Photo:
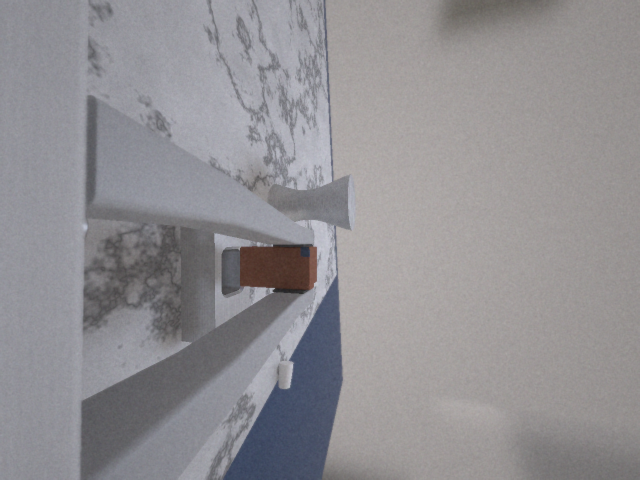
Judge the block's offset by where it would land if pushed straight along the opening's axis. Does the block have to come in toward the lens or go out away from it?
out
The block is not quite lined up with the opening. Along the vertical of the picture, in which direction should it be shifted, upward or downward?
Downward
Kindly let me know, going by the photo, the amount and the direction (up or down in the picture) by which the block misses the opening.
Up, 4.4 mm
